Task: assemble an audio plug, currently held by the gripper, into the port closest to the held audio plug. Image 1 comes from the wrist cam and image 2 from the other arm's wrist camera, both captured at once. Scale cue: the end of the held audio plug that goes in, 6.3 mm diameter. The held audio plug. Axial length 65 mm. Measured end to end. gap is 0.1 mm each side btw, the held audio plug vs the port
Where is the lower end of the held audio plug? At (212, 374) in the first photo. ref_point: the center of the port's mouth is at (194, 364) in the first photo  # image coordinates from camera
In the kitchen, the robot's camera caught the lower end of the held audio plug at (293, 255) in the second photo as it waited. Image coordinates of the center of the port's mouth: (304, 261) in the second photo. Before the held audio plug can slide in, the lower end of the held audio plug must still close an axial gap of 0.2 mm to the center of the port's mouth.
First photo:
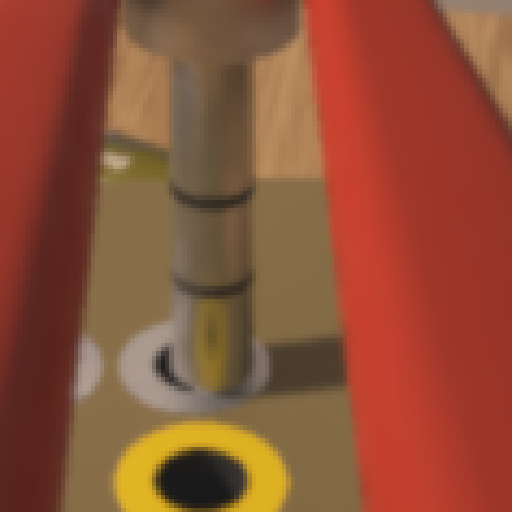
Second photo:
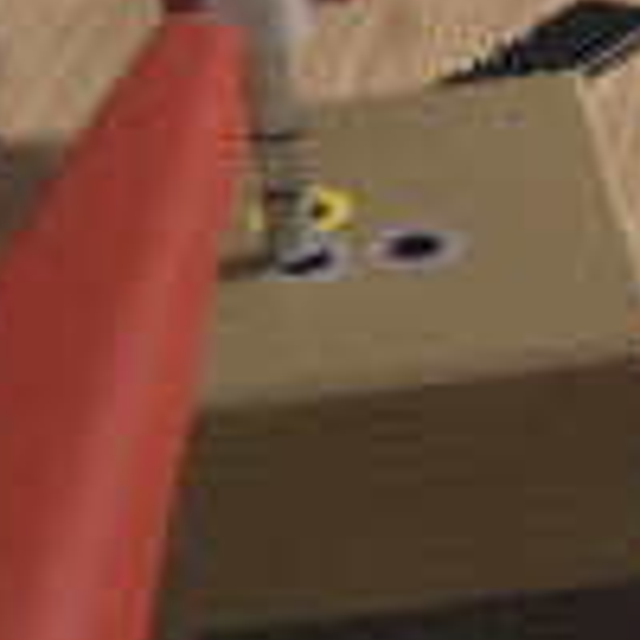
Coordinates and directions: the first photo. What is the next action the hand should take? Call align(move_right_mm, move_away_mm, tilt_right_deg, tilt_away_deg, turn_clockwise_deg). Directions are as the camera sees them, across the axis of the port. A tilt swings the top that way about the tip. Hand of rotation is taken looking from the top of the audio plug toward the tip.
align(-1.4, 1.5, 0, 0, 0)
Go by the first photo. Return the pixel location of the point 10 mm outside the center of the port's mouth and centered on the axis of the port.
(195, 253)
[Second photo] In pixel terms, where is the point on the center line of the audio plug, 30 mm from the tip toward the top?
(261, 25)
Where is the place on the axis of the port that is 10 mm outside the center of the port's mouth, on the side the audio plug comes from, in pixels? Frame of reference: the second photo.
(293, 186)
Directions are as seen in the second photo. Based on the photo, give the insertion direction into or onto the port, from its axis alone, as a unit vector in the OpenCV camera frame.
[0.10, 0.94, 0.31]
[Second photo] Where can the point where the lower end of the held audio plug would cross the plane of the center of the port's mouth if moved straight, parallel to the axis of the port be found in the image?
(293, 256)
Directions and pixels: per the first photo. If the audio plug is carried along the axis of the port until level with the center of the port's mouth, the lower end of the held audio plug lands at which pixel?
(212, 376)
